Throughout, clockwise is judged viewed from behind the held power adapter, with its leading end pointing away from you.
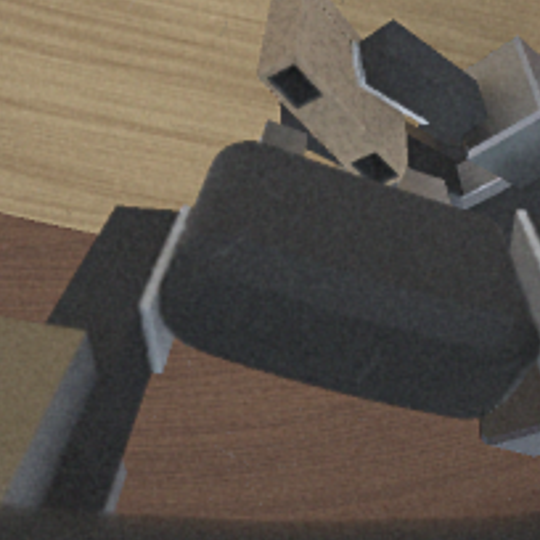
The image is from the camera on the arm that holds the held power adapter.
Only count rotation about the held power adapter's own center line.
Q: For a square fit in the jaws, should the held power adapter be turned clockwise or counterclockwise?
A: Counterclockwise

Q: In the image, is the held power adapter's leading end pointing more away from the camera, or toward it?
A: Away

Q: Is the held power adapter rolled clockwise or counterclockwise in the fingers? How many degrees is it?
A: Clockwise, 20.3 degrees
